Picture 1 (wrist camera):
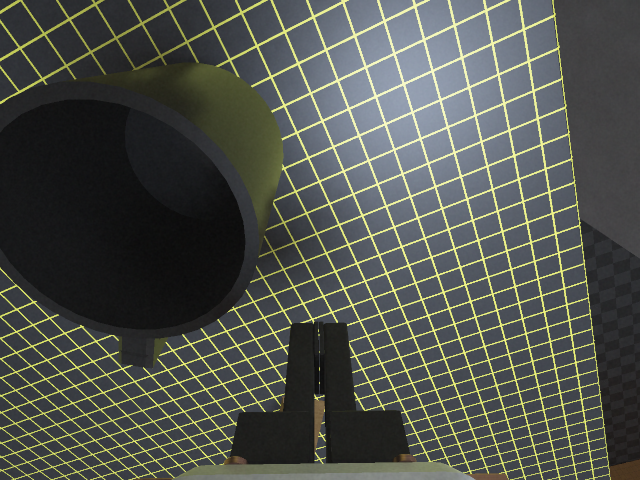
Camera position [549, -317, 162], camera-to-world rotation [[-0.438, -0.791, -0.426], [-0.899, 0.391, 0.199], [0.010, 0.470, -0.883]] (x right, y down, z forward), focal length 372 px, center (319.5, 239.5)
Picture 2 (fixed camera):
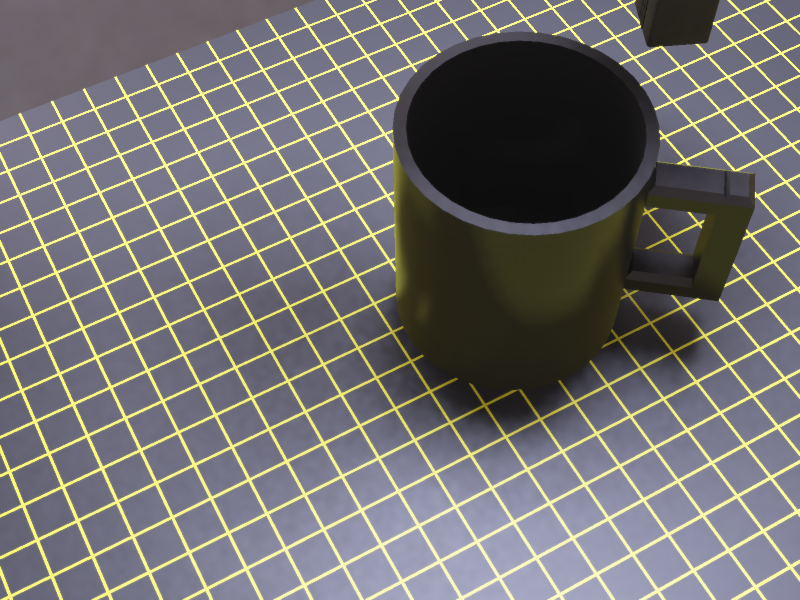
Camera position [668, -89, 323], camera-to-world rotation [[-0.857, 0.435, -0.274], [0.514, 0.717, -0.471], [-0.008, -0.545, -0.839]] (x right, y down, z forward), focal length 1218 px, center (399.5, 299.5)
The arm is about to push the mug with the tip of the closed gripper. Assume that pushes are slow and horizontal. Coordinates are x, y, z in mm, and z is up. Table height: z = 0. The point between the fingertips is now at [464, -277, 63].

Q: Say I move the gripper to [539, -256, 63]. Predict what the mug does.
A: It slides, and turns counterclockwise by about 30° (seen from above).

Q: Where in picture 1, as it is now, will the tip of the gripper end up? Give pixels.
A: [138, 187]

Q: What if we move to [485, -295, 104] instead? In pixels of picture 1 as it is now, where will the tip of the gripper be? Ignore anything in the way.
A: [354, 381]

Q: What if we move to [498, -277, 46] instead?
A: [276, 243]
